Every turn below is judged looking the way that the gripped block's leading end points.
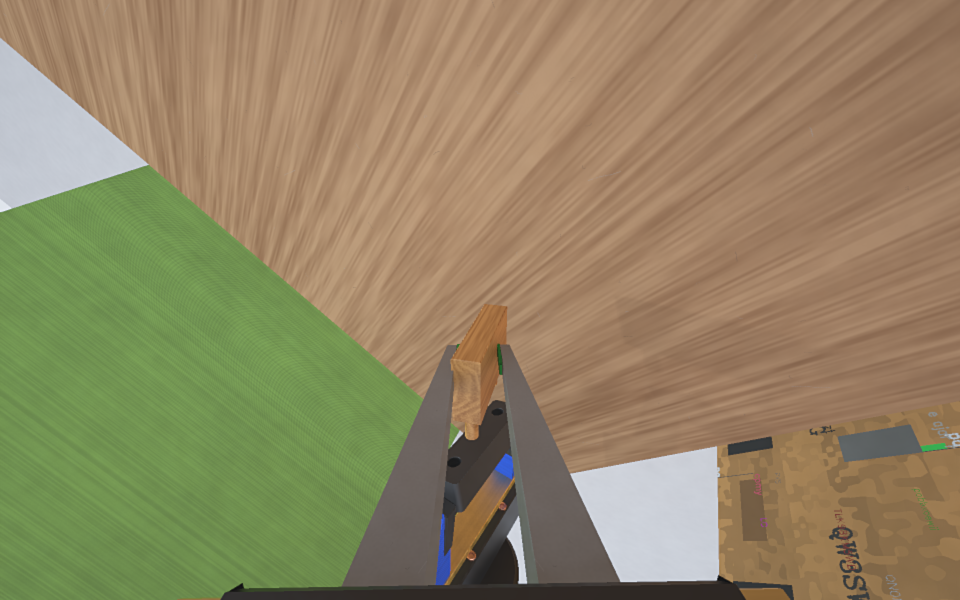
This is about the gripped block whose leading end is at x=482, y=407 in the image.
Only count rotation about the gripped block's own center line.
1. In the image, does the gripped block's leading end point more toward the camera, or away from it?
Away

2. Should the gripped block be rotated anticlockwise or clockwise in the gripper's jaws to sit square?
Anticlockwise
